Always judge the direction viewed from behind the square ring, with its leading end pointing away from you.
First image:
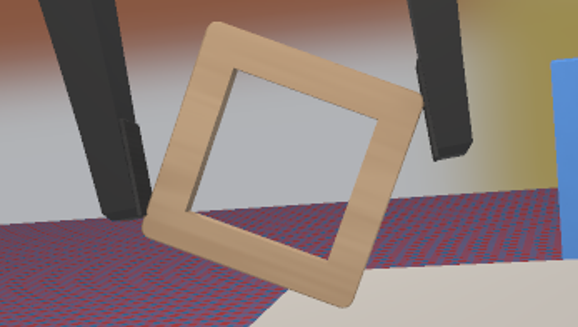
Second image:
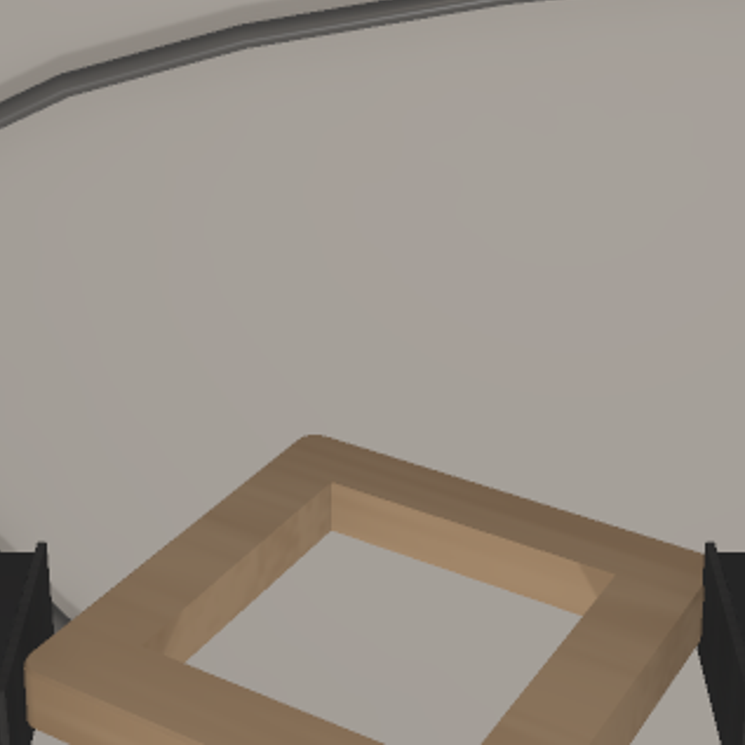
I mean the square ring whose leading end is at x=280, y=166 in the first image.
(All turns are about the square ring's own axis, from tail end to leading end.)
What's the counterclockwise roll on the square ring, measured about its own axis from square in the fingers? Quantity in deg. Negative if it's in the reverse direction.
31
